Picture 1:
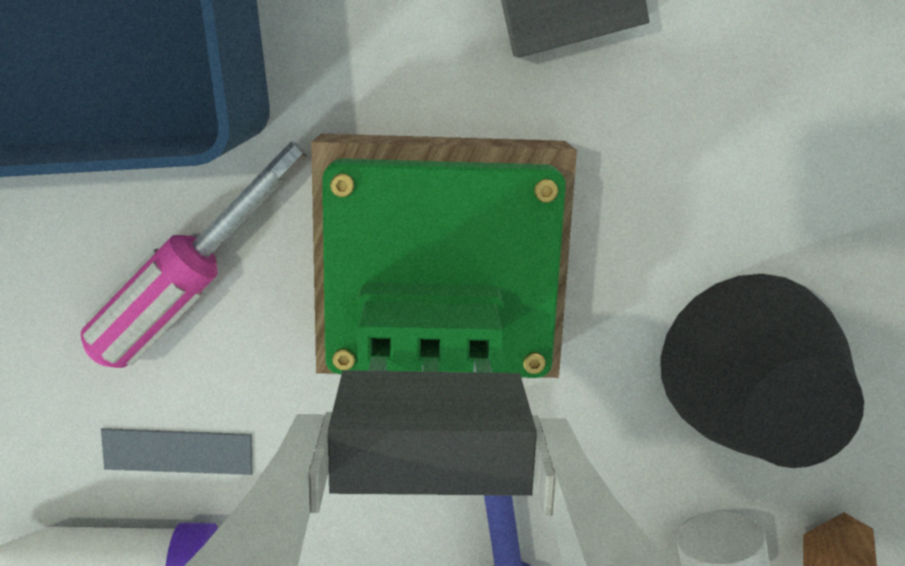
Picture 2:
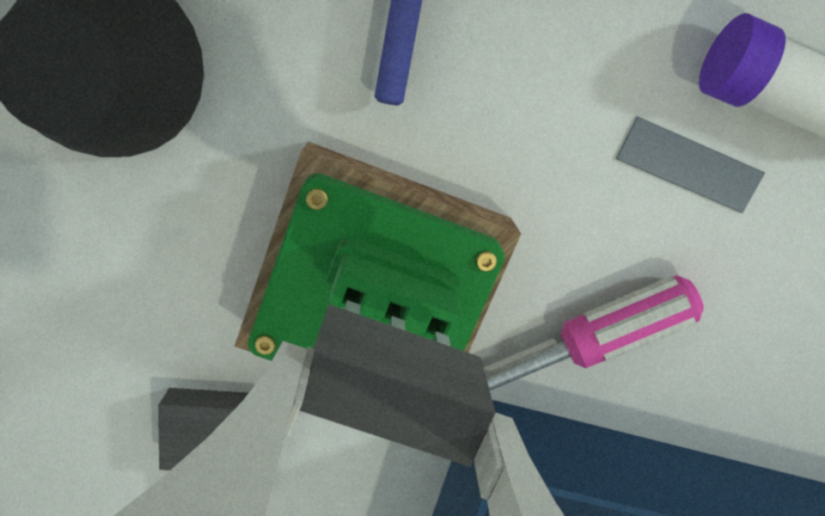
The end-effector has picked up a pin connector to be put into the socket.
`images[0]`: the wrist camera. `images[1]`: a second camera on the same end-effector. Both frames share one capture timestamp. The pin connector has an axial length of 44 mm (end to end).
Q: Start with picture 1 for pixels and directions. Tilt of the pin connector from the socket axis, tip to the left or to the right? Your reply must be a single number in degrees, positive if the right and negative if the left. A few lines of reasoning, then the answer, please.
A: Tip at x=430, y=365
30 mm back along its center line: x=431, y=425
If it were straight, that would be at x=430, y=425
The difference has a component of 0.9 px to the right
At about 5.09 px/mm, that's 0.9 / 5.09 = 0.2 mm
Its rear end leans asin(0.2 / 30) = 0° that way
Final answer: 0

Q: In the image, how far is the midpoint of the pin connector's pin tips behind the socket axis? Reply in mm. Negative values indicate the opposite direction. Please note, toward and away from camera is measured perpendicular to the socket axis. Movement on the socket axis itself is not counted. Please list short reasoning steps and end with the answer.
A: Picture 1: tip at x=430, y=365, socket at x=430, y=349
Picture 2: tip at x=395, y=324, socket at x=395, y=313
Let g be the gap along the axis, d the offset away from picture 1's camera, and s the offset to the right in picture 1
s ≈ 0.1 mm
In picture 1 it looks 3.7 mm out along the axis: 0.38 g + 0.93 d = 3.7
In picture 2 it looks 2.7 mm out along the axis: 0.37 g - 0.87 d - 0.32 s = 2.7
Solving: g = 8.5 mm, d = 0.5 mm
Final answer: 0.5
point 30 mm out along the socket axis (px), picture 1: x=430, y=404
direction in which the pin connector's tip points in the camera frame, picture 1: [-0.03, -0.30, 0.95]
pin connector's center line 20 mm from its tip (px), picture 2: x=395, y=358
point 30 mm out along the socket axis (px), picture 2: x=396, y=363
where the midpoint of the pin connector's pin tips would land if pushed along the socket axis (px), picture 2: x=395, y=312
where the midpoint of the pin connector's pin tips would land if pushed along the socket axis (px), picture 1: x=430, y=351
